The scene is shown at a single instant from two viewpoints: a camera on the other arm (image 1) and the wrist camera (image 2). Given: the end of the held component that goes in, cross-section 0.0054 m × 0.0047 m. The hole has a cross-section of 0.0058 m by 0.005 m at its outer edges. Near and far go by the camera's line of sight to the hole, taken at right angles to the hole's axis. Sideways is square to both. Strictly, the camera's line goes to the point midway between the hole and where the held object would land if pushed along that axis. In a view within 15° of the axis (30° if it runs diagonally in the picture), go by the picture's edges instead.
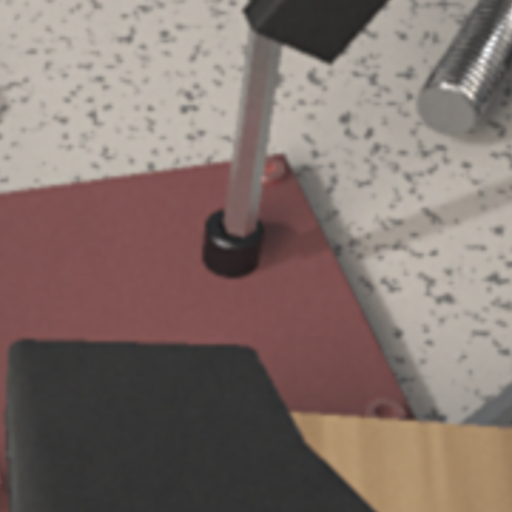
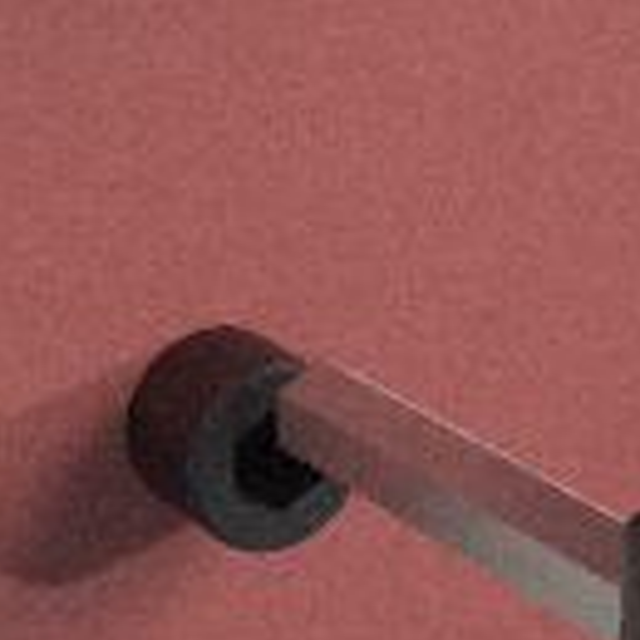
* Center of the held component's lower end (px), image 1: (239, 227)
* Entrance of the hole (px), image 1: (234, 226)
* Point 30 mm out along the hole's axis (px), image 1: (252, 87)
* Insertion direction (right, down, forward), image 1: [-0.02, 0.73, 0.68]
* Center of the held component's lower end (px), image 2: (318, 409)
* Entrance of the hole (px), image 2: (279, 460)
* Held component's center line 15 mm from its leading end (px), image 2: (473, 498)
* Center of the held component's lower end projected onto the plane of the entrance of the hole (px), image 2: (289, 392)
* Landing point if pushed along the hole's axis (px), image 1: (237, 240)
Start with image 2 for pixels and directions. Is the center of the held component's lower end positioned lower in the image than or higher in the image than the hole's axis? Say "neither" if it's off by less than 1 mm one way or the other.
Higher
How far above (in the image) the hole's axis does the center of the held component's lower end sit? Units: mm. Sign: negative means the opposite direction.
3
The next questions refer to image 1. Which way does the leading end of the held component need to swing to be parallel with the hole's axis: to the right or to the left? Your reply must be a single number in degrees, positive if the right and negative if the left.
0
